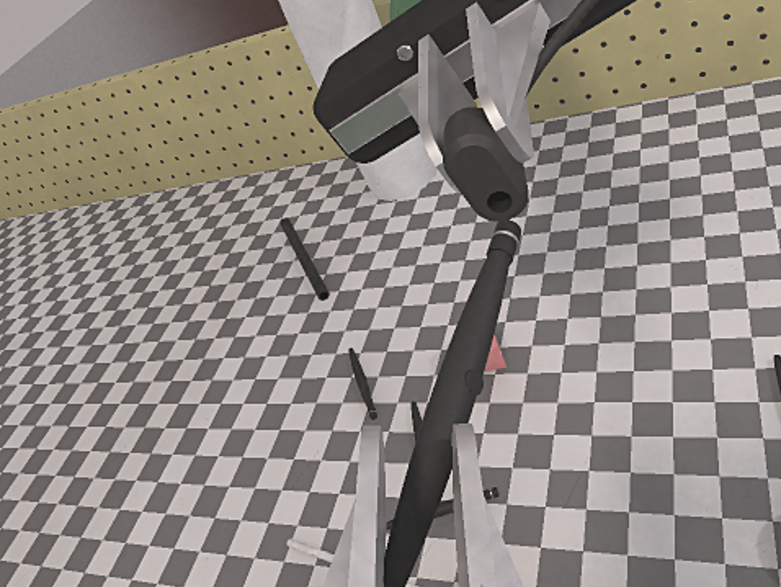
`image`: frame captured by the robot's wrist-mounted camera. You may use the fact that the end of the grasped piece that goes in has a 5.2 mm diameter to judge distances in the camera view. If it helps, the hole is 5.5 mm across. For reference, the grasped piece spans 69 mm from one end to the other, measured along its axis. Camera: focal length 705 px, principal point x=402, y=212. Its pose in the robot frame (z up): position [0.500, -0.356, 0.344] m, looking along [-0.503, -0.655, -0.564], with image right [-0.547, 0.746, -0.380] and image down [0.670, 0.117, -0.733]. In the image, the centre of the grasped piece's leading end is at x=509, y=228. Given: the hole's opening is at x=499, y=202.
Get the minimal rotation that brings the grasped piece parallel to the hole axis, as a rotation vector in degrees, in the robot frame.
[3, -8, 21]
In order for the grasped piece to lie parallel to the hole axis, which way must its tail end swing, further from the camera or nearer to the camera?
Nearer
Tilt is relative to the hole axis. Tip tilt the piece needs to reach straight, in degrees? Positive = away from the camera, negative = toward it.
+13°
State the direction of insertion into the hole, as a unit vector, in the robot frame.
[-0.81, -0.57, -0.12]
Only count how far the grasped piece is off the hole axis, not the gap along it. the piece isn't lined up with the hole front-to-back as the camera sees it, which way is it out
forward, toward the camera
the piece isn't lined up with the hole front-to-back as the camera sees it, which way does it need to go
back, away from the camera
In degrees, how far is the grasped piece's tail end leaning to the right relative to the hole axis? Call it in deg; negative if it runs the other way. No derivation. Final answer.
-18
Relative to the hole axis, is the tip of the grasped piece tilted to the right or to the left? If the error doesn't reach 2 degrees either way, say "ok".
Right
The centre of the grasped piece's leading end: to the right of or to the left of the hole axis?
Right
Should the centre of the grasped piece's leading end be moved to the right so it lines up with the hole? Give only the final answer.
No
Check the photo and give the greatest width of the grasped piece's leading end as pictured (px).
26 px
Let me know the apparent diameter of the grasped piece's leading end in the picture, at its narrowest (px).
17 px
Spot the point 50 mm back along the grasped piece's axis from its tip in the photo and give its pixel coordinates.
x=432, y=458
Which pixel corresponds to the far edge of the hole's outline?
x=500, y=212
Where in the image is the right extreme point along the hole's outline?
x=512, y=200
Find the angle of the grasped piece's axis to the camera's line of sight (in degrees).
49 degrees
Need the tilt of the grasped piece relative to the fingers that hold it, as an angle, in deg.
25 degrees
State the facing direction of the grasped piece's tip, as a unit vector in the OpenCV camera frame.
[0.33, -0.70, 0.63]
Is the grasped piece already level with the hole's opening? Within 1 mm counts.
No
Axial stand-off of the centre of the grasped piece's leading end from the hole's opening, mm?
14.2 mm
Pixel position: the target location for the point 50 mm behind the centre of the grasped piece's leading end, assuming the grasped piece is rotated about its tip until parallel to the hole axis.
x=532, y=423
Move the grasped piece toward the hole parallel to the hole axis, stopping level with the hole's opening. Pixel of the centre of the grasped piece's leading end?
x=504, y=192
